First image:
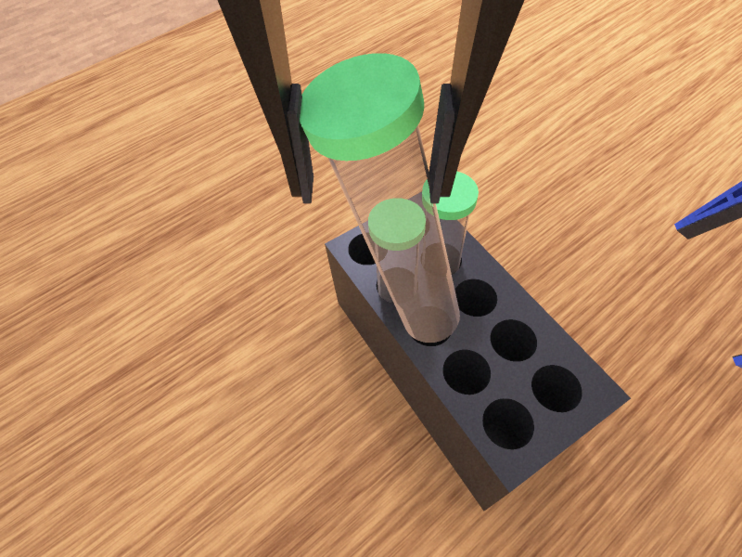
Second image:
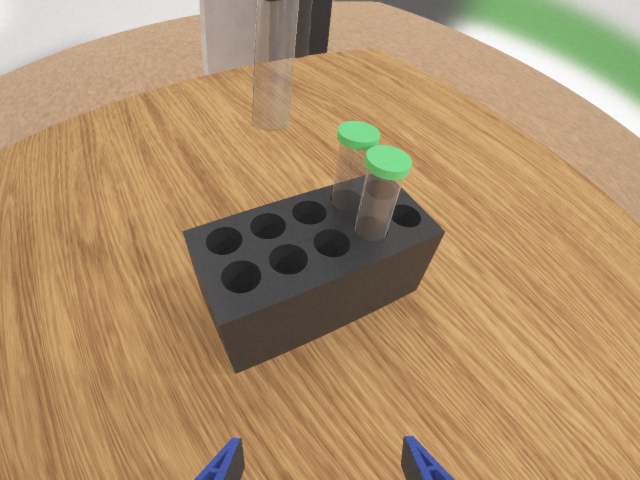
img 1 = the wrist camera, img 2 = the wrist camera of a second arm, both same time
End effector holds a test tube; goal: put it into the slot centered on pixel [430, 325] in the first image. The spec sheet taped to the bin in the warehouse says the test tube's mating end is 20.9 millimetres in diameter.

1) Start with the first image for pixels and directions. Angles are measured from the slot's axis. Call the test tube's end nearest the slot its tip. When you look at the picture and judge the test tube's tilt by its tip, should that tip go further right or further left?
The tip should go further left.
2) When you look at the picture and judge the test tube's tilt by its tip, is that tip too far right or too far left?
The tip is too far right.
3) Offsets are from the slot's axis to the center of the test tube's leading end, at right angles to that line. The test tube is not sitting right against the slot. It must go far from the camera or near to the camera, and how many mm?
Far from the camera, by 26.2 mm.
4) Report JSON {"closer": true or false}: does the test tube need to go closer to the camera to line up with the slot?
{"closer": false}
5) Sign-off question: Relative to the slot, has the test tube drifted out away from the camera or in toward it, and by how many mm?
In toward the camera, 26.2 mm
